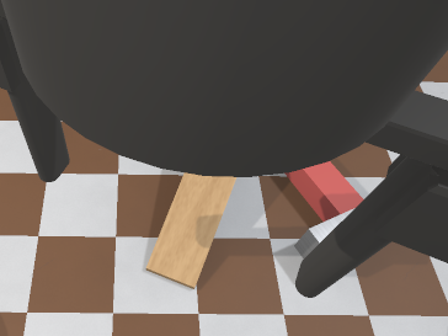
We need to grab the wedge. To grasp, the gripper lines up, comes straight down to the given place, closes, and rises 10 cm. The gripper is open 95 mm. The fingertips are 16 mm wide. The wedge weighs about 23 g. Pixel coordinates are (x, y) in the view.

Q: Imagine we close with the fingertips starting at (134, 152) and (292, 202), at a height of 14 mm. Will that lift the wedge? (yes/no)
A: yes
